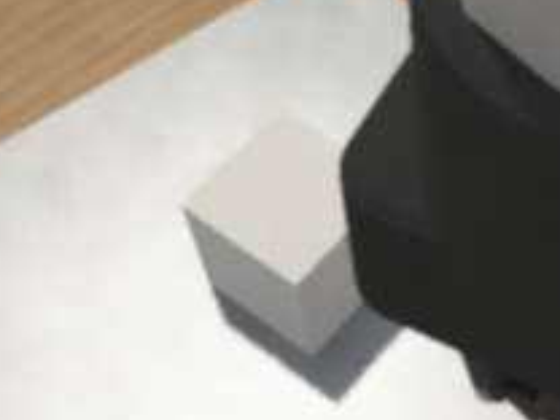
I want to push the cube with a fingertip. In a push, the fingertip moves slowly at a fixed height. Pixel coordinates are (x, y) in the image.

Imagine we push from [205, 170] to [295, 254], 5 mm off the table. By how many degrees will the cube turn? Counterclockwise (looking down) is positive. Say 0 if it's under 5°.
0
